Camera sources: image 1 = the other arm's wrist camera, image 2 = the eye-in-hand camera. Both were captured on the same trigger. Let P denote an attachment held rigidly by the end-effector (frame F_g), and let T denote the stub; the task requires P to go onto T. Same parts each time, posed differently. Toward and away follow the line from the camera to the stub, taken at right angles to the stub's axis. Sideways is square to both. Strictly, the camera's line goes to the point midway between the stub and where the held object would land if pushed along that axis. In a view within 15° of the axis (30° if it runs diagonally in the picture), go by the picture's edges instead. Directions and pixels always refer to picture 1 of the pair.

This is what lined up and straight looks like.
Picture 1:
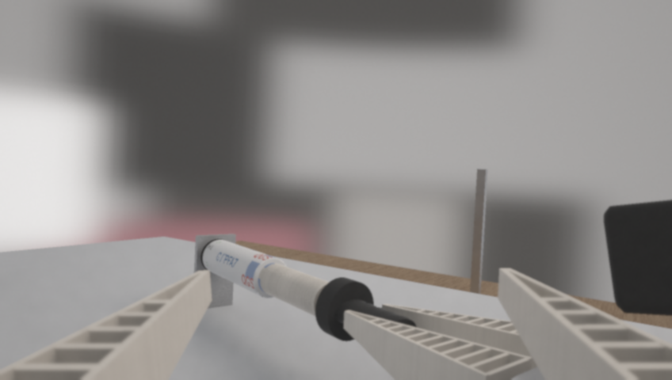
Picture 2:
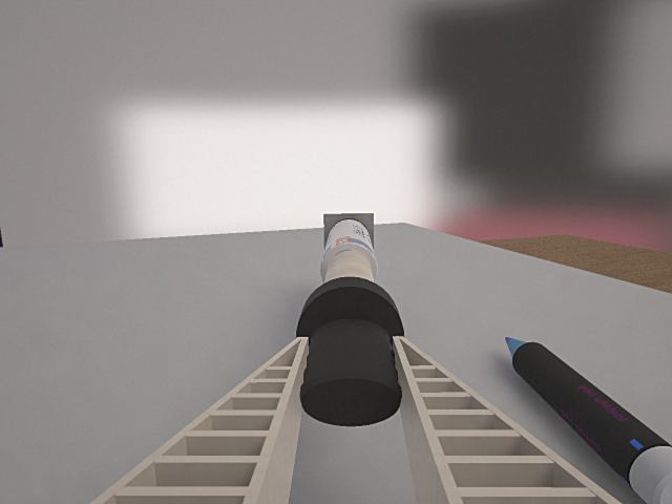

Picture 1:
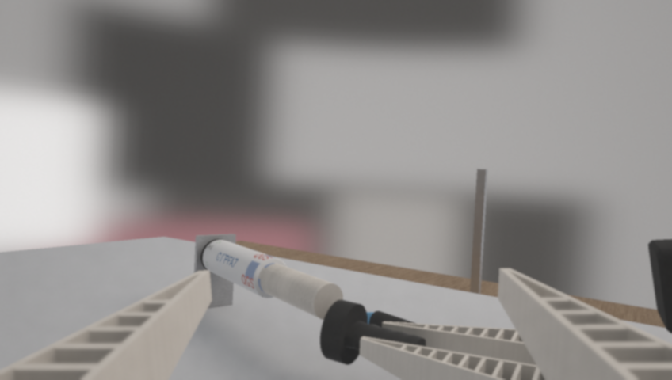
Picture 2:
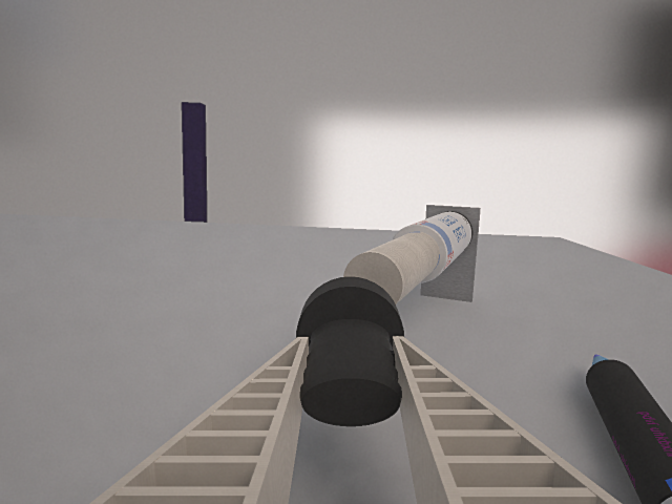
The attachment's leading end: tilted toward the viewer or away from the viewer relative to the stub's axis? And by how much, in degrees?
toward, 20 degrees
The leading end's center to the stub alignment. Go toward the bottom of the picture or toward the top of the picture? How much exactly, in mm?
up, 11.8 mm
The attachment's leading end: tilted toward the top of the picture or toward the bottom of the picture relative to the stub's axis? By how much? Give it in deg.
down, 8 degrees
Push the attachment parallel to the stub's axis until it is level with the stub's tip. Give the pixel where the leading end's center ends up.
(323, 323)
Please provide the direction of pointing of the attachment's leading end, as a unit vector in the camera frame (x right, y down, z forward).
[-0.86, -0.08, 0.50]

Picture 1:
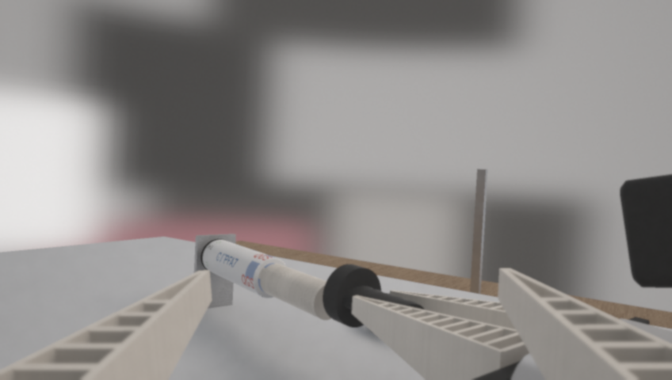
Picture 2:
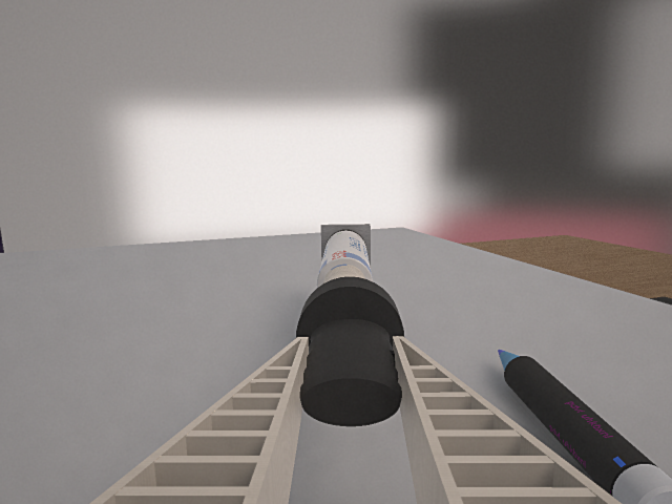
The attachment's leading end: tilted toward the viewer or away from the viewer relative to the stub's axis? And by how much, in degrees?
0 degrees
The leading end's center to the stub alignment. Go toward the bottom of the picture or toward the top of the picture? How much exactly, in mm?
down, 8.0 mm
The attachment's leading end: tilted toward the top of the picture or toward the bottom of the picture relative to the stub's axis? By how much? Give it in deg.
0 degrees
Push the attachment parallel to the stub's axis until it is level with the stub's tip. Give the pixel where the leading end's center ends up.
(332, 287)
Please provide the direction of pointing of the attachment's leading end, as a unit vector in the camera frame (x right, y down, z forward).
[-0.62, -0.05, 0.79]
